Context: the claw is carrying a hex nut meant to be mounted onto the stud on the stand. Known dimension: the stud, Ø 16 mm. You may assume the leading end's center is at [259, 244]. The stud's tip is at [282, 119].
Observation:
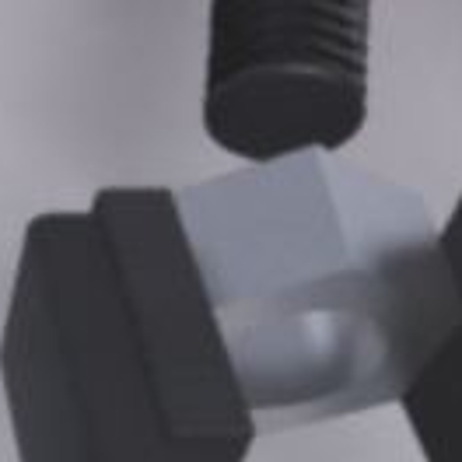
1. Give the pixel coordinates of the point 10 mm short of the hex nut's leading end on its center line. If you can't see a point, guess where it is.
[282, 330]

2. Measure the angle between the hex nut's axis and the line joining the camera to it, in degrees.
56.0°

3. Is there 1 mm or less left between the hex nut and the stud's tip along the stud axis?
No

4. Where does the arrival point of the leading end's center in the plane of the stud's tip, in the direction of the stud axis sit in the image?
[266, 118]

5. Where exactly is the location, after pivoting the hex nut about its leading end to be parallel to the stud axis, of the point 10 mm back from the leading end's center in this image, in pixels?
[254, 333]

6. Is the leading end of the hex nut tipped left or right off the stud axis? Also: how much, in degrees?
Left, 14.2°

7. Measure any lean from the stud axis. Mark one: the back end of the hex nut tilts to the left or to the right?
right

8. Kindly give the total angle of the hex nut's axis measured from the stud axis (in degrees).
14.2°
